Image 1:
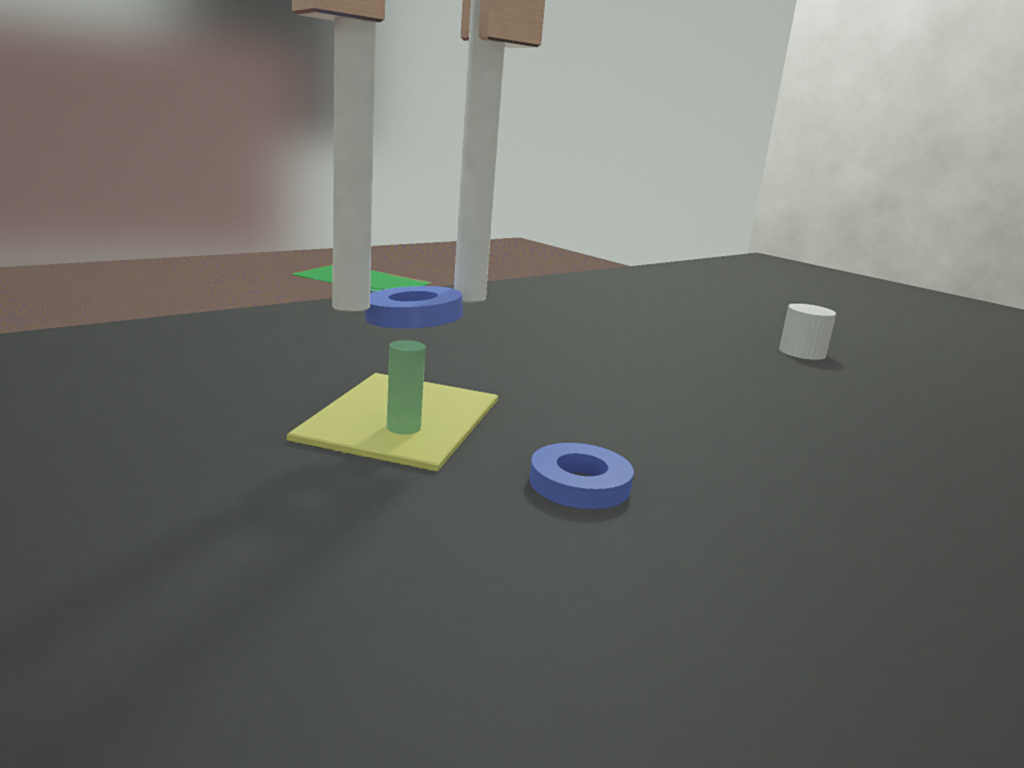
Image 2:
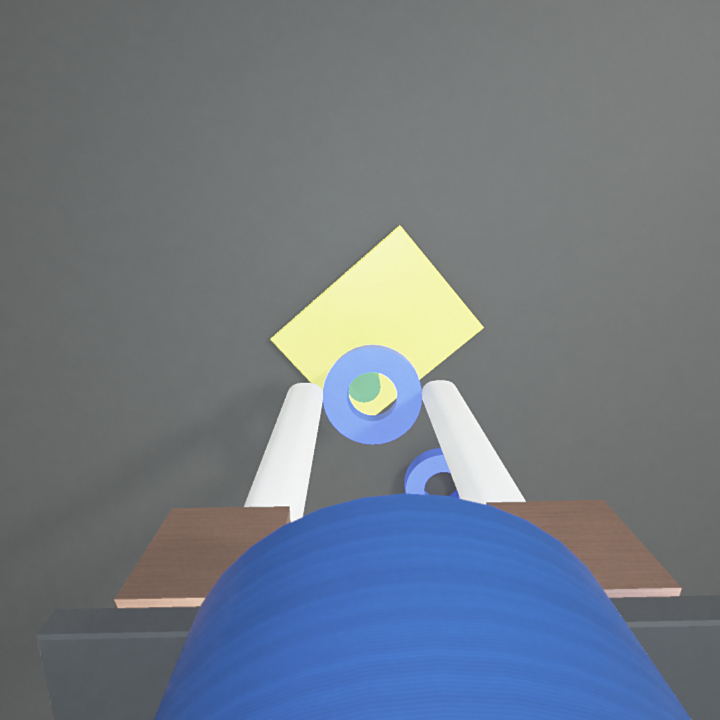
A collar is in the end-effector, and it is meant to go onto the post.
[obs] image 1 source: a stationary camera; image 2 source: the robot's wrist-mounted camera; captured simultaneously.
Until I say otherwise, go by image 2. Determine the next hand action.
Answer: Swing the collar's tail end 4° to the right and 5° further from the camera, pivoting on its leading end. Move the collar 3.4 mm to the left. Then slide it straight on.
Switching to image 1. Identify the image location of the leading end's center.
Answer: (414, 316)
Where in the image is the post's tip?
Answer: (407, 345)
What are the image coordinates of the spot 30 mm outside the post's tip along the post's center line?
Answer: (411, 269)
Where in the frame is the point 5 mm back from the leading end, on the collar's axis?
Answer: (413, 304)
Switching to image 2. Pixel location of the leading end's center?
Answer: (372, 391)
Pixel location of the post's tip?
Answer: (364, 386)
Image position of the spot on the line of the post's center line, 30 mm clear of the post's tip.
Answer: (365, 413)
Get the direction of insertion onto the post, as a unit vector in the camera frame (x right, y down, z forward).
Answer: [-0.01, -0.27, 0.96]
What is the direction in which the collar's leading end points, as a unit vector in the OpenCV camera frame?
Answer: [0.07, -0.19, 0.98]
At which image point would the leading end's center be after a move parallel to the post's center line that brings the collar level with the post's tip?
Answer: (372, 383)
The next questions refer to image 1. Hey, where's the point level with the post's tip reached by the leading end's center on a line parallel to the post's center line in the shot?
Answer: (413, 343)
